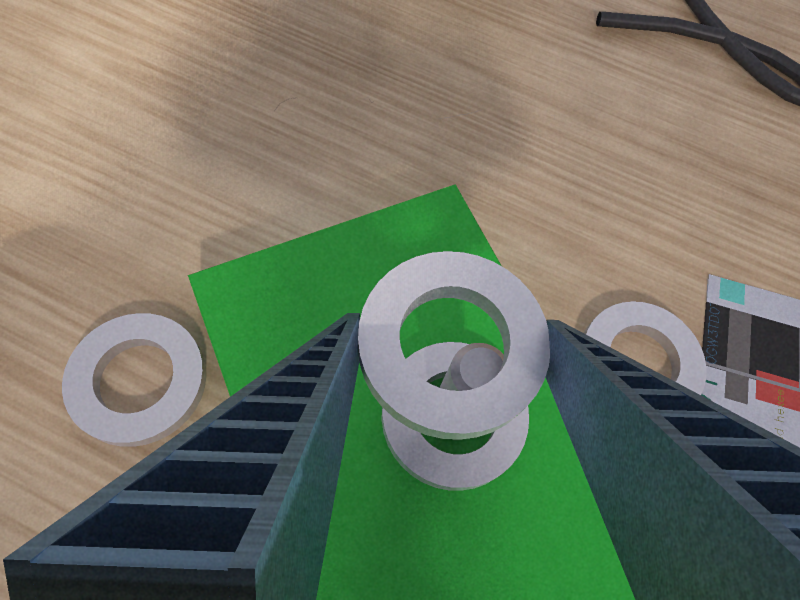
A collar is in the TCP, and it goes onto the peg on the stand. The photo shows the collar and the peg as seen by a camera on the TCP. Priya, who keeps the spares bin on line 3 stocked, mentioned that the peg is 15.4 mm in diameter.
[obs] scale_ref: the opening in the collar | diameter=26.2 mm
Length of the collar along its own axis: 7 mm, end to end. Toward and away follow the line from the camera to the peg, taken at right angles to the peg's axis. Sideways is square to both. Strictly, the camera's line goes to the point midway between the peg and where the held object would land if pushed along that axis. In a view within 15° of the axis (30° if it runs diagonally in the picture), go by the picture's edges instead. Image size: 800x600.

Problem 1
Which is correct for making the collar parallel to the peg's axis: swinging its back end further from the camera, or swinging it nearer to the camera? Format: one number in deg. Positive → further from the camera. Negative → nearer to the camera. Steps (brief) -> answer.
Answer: If it were straight, the collar would be seen about 22° from end-on
It's seen about 22° from end-on
Its back end leans 22 - 22 = 0°
So: 0
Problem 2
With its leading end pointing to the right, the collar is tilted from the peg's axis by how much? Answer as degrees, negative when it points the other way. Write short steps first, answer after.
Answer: Leading end at [450, 346]
10 mm back along its center line: [457, 331]
If it were straight, that would be at [457, 331]
The difference has a component of 0.0 px to the left
At about 4.38 px/mm, that's 0.0 / 4.38 = 0.0 mm
Its back end leans asin(0.0 / 10) = 0° that way
So: 0
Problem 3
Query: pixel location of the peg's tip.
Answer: [482, 369]
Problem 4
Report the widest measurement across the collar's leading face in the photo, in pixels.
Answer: 186
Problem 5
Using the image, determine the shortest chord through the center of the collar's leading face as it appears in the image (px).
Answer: 172
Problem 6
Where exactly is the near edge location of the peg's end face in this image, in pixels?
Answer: [472, 388]
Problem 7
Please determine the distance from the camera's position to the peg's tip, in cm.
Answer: 15.4 cm
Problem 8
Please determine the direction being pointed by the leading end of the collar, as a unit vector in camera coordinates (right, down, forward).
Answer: [-0.08, 0.41, 0.91]
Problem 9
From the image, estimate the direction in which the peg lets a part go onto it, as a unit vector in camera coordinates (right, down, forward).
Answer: [-0.08, 0.41, 0.91]
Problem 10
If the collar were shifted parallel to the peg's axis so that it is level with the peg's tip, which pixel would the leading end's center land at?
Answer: [449, 350]
